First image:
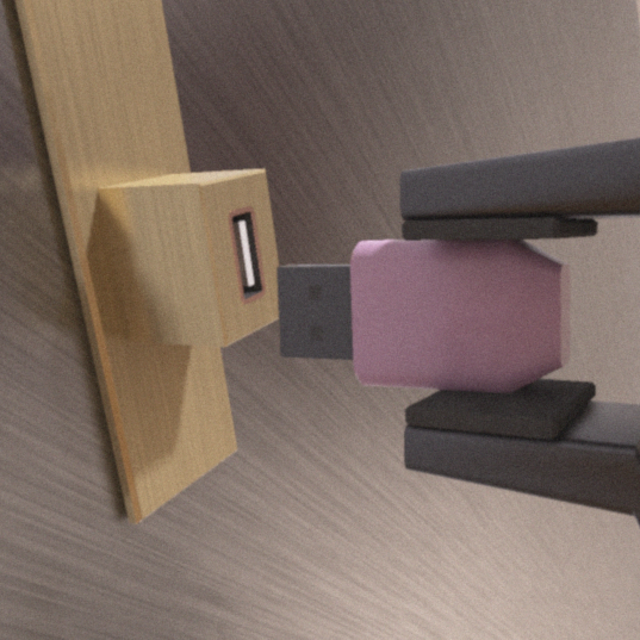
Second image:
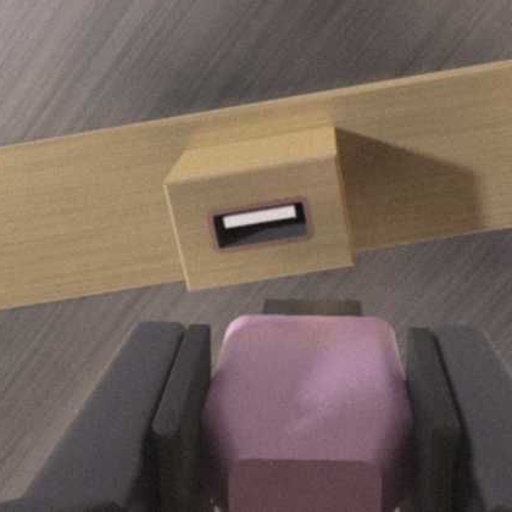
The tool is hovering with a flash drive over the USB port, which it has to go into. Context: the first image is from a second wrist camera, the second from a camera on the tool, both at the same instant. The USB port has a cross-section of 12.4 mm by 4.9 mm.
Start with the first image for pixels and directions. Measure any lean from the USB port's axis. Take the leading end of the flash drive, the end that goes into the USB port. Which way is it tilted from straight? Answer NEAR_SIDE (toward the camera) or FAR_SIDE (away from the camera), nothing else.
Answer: NEAR_SIDE
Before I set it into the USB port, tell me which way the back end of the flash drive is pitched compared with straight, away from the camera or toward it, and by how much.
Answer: Away from the camera by 3°
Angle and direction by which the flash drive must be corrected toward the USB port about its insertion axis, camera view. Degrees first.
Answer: 11° counterclockwise
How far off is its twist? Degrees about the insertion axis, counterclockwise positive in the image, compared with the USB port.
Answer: -11
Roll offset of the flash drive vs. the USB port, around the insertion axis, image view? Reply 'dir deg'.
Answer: cw 11
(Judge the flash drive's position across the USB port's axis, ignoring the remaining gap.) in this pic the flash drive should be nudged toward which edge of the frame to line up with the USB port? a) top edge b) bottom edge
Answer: a
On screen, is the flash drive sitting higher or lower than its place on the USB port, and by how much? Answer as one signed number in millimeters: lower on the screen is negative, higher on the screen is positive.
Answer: -7.7 mm
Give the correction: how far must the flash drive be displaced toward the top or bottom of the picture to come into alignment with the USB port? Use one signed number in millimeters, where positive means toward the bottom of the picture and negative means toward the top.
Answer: -7.7 mm
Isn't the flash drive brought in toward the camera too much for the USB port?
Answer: Yes
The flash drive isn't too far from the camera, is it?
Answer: No, it isn't.
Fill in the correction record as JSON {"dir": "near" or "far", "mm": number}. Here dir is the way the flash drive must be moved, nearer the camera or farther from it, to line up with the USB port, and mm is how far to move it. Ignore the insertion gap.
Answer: {"dir": "far", "mm": 7.2}
